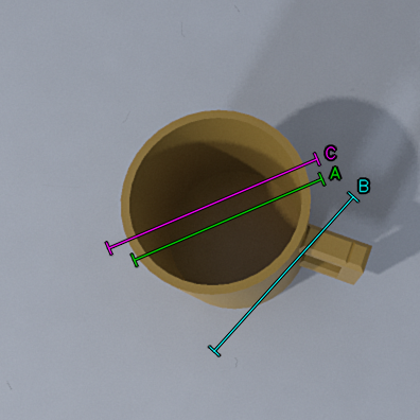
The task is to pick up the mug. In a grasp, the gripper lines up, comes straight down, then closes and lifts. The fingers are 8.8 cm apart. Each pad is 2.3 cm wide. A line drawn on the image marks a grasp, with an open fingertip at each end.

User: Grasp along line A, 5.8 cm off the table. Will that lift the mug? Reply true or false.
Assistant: true
